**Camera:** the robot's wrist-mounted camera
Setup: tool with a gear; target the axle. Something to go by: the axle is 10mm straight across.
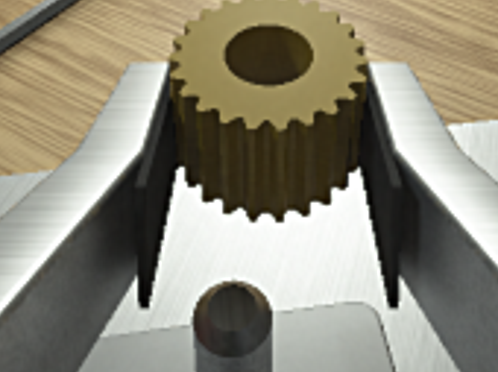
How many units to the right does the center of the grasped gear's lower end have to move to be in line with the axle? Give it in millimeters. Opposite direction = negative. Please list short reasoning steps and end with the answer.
Bottom at (268, 142), axle at (232, 307)
Gap along the axis ≈ 3.0 mm
Pushed straight on, it lands at (268, 156)
Its miss has a component of 36.5 px to the right
Scale that way ≈ 7.29 px/mm
Offset = 36.5 / 7.29 = 5.0 mm
=> -5.0
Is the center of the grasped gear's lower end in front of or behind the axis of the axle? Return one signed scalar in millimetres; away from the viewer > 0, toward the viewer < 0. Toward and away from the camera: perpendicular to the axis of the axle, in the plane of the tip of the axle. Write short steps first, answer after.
Bottom at (268, 142), axle at (232, 307)
Gap along the axis ≈ 3.0 mm
Pushed straight on, it lands at (268, 156)
Its miss has a component of 148.4 px away from the viewer
Scale that way ≈ 6.29 px/mm
Offset = 148.4 / 6.29 = 23.6 mm
=> 23.6
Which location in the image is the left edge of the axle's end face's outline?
(207, 307)
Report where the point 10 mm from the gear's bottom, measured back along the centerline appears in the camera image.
(268, 92)
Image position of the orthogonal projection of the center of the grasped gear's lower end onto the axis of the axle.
(231, 292)
